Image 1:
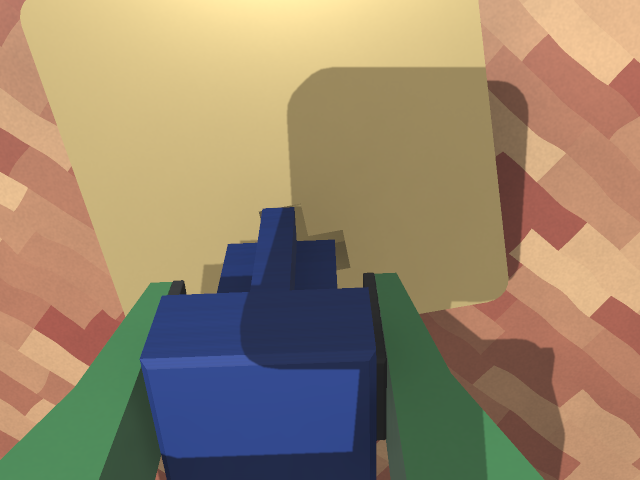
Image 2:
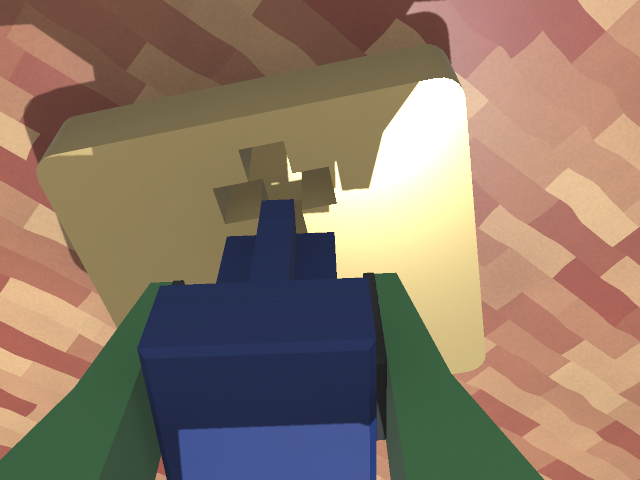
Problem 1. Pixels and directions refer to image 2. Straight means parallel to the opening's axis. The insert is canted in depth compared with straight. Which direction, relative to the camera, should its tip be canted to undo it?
Toward the camera

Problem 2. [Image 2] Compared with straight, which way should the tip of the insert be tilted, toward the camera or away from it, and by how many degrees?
Toward the camera, 7°

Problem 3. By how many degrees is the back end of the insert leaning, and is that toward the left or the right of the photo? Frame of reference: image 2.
2°, toward the left.

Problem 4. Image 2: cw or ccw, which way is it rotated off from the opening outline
cw

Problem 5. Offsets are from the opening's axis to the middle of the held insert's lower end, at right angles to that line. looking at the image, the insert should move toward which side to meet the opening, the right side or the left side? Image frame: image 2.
the left side

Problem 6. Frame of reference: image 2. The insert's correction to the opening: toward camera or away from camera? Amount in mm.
Toward camera, 5.7 mm.

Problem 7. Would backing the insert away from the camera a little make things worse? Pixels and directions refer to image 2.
Yes
